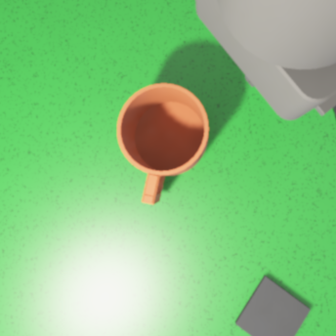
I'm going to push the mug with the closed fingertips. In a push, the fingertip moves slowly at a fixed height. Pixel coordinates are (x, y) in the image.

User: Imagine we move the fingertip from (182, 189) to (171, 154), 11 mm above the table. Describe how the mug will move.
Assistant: It slides along with almost no turn.
